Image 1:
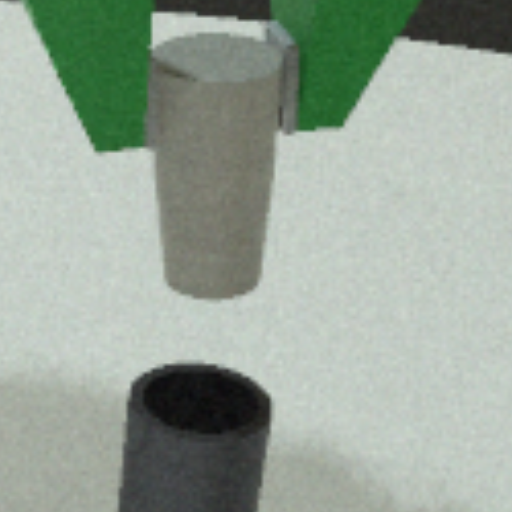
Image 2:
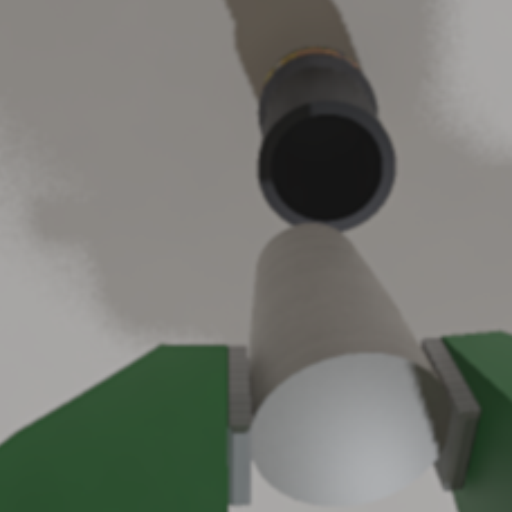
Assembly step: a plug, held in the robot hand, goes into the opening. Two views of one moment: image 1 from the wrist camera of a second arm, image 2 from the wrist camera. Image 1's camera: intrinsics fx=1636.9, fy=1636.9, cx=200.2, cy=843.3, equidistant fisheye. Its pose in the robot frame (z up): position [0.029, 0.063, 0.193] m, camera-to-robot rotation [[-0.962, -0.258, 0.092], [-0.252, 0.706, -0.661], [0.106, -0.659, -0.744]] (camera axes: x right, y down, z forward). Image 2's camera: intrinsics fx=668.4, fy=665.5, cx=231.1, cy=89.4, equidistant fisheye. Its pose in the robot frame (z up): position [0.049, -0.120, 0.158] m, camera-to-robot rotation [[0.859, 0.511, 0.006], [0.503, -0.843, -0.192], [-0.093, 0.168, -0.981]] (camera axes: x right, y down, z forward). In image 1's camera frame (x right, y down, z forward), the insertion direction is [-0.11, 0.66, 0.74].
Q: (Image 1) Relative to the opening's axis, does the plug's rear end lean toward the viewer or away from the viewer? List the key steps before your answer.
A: Leading end at [212, 275]
30 mm back along its center line: [215, 96]
If it were straight, that would be at [235, 94]
The difference has a component of 3.0 px toward the viewer
At about 2.6 px/mm, that's 3.0 / 2.6 = 1.2 mm
Its rear end leans asin(1.2 / 30) = 2° that way, so its leading end points away from the viewer
Answer: Toward
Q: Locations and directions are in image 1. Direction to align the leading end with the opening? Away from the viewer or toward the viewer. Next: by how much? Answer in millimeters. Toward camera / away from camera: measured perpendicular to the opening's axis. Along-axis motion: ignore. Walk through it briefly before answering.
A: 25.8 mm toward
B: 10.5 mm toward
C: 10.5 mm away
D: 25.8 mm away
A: Image 1: leading end at [212, 275], opening at [201, 400]
Image 2: leading end at [308, 272], opening at [327, 169]
Let g be the gap along the axis, d the offset away from image 1's camera, and s the offset to the right in image 1
s ≈ -0.7 mm
In image 1 it looks 19.2 mm out along the axis: 0.84 g + 0.54 d = 19.2
In image 2 it looks 13.7 mm out along the axis: 0.29 g + 0.83 d - 0.48 s = 13.7
Solving: g = 16.1 mm, d = 10.5 mm
Answer: B
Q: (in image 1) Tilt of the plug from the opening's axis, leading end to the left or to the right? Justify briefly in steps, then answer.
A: Leading end at [212, 275]
30 mm back along its center line: [215, 96]
If it were straight, that would be at [235, 94]
The difference has a component of 20.1 px to the left
At about 7.16 px/mm, that's 20.1 / 7.16 = 2.8 mm
Its rear end leans asin(2.8 / 30) = 5° that way, so its leading end points to the right
Answer: Right
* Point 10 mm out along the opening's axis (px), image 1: [208, 344]
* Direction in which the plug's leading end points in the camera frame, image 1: [-0.01, 0.64, 0.77]
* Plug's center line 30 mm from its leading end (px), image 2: [342, 398]
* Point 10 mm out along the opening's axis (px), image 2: [330, 189]
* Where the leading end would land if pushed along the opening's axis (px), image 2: [306, 229]
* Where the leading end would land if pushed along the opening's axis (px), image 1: [201, 364]
